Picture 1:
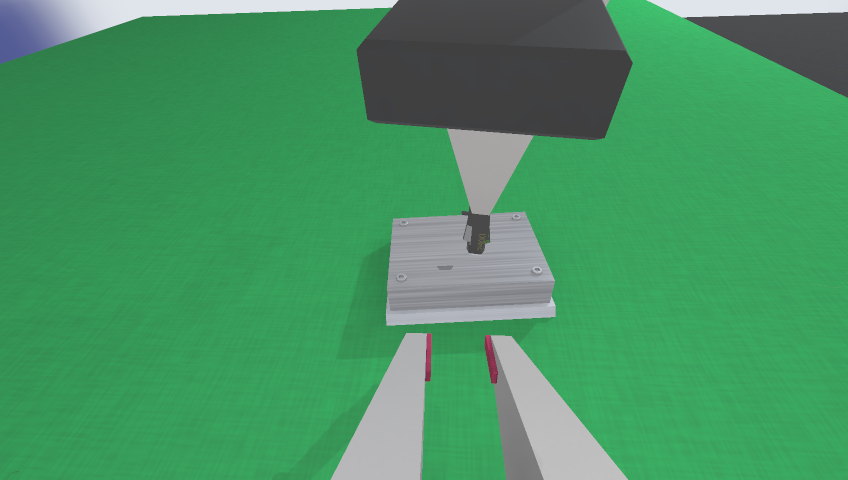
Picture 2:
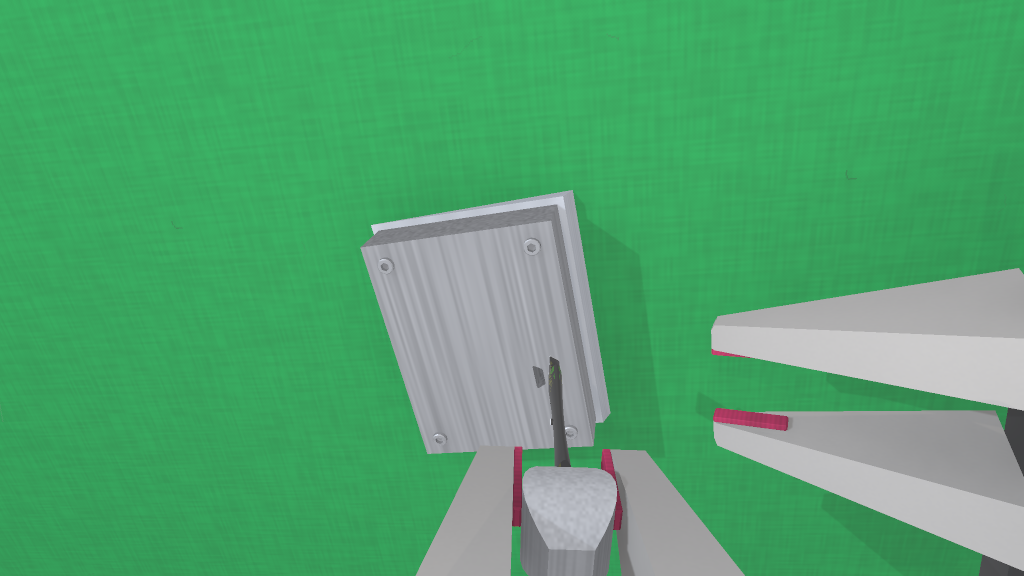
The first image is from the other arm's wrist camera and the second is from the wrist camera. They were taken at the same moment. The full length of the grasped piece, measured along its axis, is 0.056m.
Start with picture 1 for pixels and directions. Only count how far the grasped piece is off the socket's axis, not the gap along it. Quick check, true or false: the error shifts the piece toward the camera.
True
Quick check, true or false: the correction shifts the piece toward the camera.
False
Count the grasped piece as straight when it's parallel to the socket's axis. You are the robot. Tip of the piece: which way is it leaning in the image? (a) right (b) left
b
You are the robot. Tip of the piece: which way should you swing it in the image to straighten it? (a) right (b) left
a
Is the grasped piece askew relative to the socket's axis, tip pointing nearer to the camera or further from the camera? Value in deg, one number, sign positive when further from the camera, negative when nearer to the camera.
9
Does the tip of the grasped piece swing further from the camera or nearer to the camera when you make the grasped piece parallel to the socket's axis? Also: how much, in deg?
9° nearer
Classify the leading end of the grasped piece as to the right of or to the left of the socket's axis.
Right
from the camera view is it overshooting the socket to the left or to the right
to the right
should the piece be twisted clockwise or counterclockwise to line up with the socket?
counterclockwise
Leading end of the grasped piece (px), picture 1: [475, 252]
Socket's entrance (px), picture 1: [445, 267]
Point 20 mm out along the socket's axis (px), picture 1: [444, 228]
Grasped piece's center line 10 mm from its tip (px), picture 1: [477, 234]
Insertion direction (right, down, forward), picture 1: [0.04, 0.79, 0.61]
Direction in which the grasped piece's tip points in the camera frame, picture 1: [0.02, 0.68, 0.73]
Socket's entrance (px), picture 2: [539, 376]
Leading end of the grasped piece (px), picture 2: [553, 367]
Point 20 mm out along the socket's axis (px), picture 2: [527, 425]
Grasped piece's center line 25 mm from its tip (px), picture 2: [559, 434]
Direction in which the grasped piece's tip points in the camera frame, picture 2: [0.02, -0.39, 0.92]
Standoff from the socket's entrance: 13.4 mm
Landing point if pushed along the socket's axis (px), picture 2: [560, 338]
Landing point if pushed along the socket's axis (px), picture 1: [473, 279]
